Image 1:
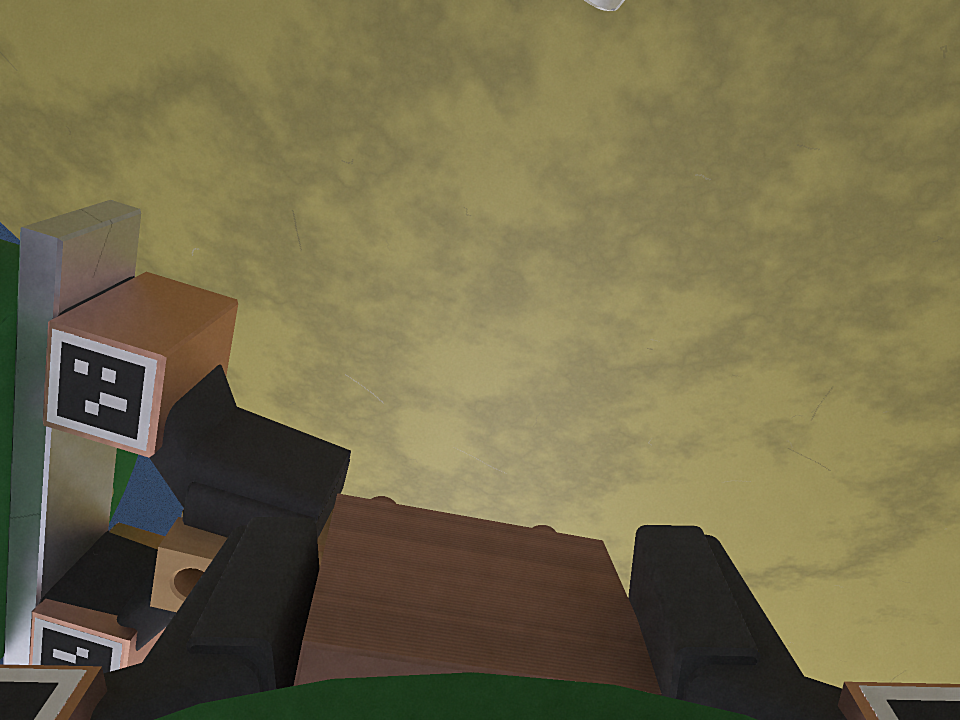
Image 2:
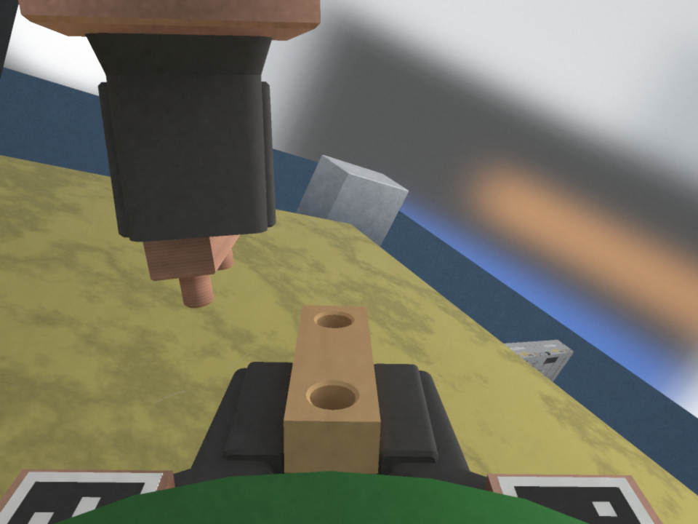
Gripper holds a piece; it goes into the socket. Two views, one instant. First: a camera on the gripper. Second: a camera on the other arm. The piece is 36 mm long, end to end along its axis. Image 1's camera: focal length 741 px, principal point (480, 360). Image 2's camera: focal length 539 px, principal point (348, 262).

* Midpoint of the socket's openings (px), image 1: (268, 603)
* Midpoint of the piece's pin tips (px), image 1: (462, 524)
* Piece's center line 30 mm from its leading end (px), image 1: (476, 669)
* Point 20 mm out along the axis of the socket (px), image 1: (224, 712)
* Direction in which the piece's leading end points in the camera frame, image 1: [-0.07, -0.29, 0.95]
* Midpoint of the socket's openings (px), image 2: (333, 351)
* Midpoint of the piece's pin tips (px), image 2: (212, 283)
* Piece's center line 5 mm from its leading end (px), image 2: (207, 259)
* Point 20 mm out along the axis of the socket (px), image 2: (336, 223)
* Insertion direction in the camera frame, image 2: [-0.03, 0.95, 0.32]
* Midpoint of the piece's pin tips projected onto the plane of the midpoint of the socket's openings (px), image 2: (212, 289)
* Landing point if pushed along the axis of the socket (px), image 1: (462, 519)
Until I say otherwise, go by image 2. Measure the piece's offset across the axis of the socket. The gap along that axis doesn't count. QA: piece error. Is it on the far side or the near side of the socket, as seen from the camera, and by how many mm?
Far side, 27.4 mm
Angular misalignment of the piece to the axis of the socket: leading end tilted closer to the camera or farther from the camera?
Closer
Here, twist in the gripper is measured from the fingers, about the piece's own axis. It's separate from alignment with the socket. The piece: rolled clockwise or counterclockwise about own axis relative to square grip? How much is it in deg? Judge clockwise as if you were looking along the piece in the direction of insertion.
Clockwise, 12.3°
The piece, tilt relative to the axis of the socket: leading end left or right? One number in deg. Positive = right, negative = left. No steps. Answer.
6.8
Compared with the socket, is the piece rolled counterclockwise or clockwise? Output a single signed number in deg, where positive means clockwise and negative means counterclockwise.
-2.4
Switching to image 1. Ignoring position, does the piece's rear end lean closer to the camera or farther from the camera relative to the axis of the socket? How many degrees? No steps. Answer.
Closer, 7.3°
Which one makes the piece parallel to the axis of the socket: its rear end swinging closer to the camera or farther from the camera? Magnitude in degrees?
Farther, 7.3°
